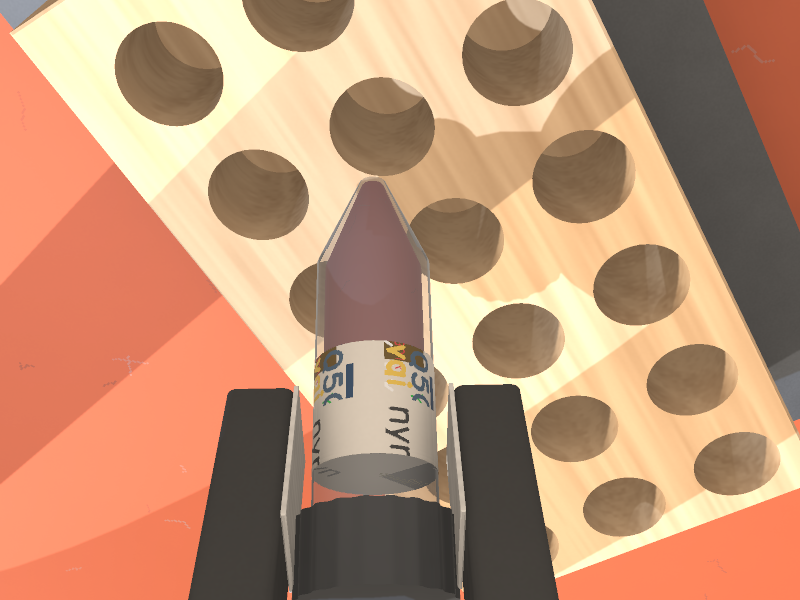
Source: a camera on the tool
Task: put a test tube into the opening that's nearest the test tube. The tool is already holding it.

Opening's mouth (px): [382, 128]
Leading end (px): [372, 184]
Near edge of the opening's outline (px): [386, 77]
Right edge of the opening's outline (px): [434, 133]
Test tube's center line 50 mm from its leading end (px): [374, 409]
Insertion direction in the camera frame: [0.02, -0.54, 0.84]
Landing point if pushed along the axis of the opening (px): [376, 143]
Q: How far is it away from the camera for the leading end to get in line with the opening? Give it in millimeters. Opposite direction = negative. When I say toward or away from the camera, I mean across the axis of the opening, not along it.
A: -3.8
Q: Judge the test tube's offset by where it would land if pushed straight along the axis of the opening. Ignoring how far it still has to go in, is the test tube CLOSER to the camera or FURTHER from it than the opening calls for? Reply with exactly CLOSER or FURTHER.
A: FURTHER
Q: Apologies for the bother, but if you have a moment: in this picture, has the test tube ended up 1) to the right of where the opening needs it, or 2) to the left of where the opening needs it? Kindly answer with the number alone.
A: 2
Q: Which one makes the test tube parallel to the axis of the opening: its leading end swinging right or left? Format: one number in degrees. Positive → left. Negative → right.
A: -4.6
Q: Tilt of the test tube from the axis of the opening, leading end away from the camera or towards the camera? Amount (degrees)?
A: Towards, 27.7°
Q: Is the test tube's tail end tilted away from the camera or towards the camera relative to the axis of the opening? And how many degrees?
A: Away, 27.7°
